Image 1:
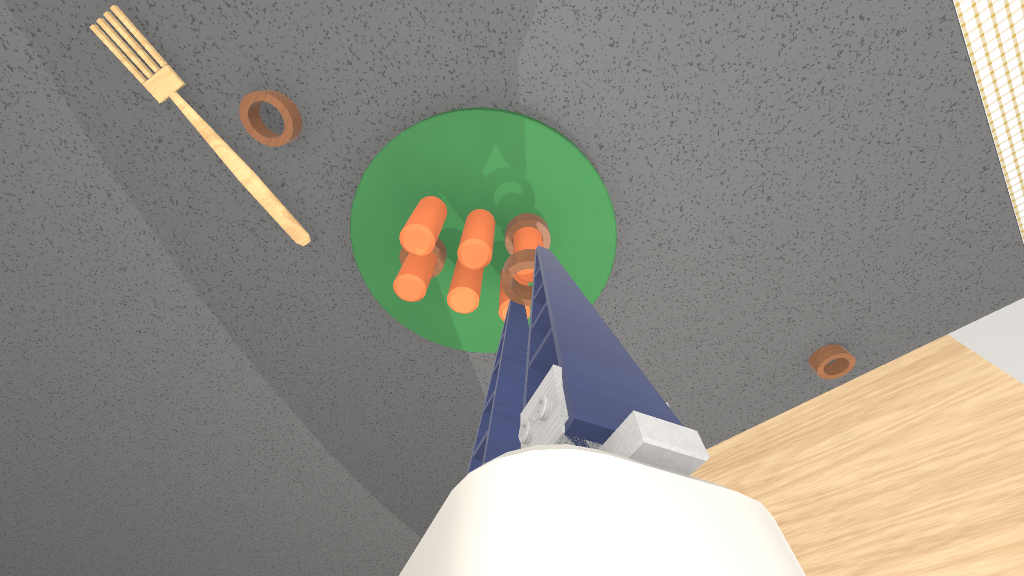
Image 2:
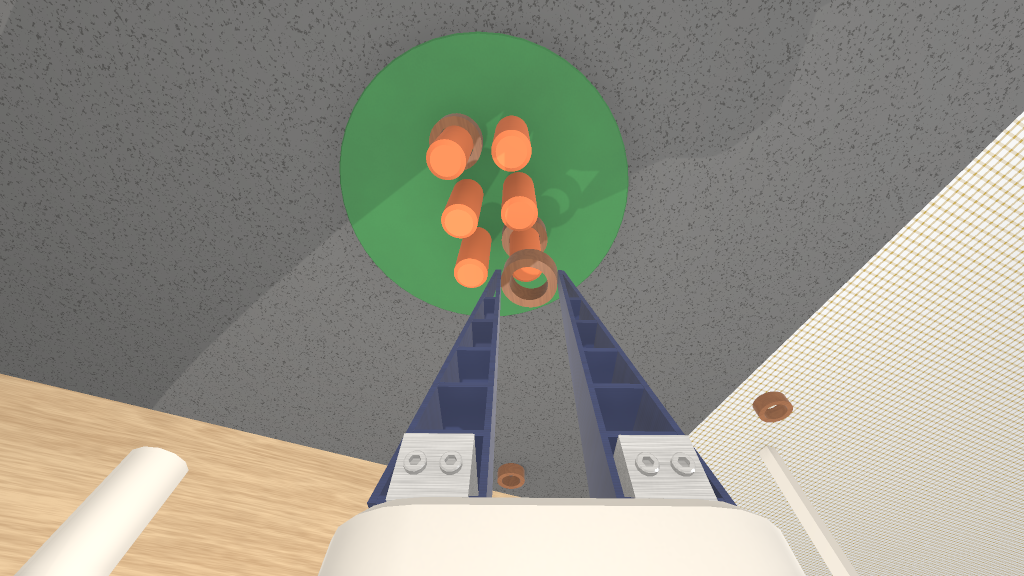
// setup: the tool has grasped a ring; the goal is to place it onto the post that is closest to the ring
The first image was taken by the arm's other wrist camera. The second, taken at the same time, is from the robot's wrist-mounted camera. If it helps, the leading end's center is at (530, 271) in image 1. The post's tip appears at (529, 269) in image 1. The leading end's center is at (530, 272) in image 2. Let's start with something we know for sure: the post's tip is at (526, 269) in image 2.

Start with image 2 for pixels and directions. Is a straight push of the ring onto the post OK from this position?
Not yet. Swing the ring's back end 7° to the right, pivoting on its leading end. Move the ring 1.9 mm to the left and 0.7 mm further from the camera. Then push it straight on.
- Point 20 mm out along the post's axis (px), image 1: (531, 290)
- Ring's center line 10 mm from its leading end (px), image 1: (530, 283)
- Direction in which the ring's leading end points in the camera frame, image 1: [0.04, -0.62, 0.78]
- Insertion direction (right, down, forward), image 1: [0.00, -0.53, 0.85]
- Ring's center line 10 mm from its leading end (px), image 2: (528, 283)
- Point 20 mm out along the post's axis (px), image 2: (527, 290)
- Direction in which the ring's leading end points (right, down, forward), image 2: [0.12, -0.53, 0.84]
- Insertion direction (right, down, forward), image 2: [0.00, -0.53, 0.85]
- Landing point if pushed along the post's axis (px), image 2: (530, 267)
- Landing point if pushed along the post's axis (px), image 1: (529, 266)
